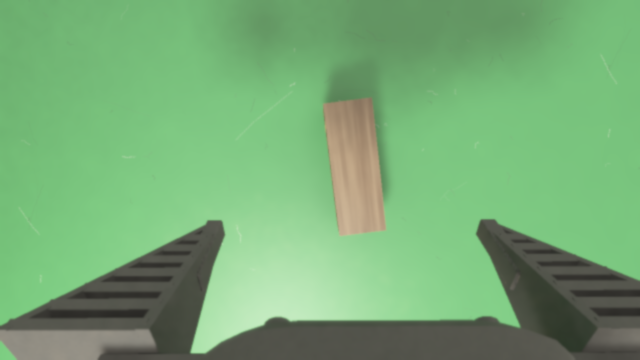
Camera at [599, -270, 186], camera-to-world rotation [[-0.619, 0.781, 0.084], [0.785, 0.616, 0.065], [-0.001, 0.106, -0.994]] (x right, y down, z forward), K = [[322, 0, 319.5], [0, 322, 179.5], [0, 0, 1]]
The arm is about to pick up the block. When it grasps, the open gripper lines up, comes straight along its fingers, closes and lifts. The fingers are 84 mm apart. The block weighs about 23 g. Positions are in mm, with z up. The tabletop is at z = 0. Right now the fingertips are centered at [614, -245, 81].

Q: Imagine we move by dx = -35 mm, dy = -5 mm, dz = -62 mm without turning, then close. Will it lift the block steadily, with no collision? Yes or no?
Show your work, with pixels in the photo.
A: Open fingertips: [293, 138] and [457, 137]
Their height above the table: 19 mm
Way in: clear.
The fingers overlap it by 6 mm from their tips.
Width at the pads: 24 mm
Once gripped, the pads press on it about 5° from head-on.
Weight: about 23 g
Center of mass: [353, 166]
The pads can hold that.
Answer: Yes

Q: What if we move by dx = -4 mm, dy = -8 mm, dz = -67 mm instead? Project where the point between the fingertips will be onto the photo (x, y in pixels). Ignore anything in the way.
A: [331, 180]

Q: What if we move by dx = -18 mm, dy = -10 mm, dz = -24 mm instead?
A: [353, 161]

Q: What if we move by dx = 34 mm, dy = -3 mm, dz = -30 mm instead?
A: [290, 265]

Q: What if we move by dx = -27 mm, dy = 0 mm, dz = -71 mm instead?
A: [369, 156]

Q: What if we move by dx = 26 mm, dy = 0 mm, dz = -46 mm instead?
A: [308, 243]

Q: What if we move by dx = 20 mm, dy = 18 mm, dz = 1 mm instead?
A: [355, 305]

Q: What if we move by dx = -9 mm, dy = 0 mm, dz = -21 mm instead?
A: [360, 195]

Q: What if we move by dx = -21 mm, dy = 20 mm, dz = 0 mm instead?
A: [438, 215]
